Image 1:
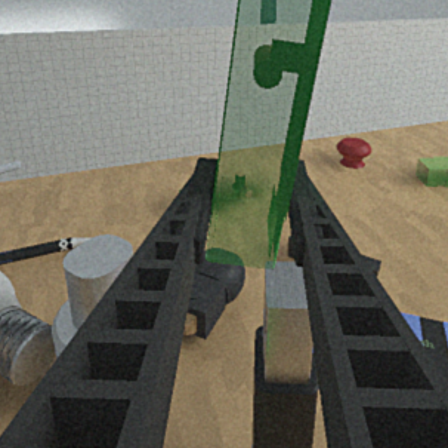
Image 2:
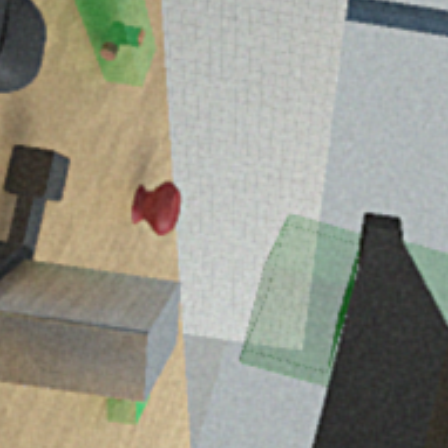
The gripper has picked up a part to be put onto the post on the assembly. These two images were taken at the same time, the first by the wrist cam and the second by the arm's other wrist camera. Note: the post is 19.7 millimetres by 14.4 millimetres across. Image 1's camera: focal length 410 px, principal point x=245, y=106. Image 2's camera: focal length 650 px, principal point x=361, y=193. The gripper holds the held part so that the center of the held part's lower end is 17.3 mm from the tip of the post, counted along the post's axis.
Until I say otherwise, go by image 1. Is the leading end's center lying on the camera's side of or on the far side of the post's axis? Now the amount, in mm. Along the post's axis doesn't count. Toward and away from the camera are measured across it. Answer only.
2 mm to the camera's side
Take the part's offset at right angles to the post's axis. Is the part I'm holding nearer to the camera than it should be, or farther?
It's nearer than it should be.
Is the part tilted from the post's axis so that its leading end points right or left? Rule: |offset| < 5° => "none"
left
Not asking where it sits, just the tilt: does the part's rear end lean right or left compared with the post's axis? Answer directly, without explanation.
right
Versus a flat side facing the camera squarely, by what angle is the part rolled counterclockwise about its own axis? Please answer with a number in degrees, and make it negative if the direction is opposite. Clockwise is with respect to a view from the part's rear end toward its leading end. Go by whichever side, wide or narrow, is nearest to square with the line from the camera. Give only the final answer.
4.2
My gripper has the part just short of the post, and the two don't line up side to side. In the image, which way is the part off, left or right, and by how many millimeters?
Left, 15 mm
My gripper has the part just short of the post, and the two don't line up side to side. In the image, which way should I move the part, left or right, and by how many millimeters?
Right, 15 mm
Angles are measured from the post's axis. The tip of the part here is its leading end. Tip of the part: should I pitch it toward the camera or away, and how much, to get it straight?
Toward, 1.8°
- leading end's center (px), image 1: x=241, y=237
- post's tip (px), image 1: x=289, y=283
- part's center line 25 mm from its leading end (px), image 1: x=253, y=162
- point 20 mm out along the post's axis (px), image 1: x=292, y=228
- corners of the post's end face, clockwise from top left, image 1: x=265, y=261, x=308, y=262, x=316, y=309, x=266, y=307
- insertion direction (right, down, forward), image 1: [-0.01, 0.95, 0.32]
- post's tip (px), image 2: x=163, y=338
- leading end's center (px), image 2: x=265, y=282
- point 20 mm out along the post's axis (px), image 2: x=272, y=354
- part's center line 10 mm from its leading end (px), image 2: x=320, y=298
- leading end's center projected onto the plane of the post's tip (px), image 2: x=166, y=268
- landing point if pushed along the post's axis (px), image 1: x=240, y=284
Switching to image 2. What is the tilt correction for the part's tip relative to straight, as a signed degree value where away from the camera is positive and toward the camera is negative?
+1.8°
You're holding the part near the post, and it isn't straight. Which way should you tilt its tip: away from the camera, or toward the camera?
away
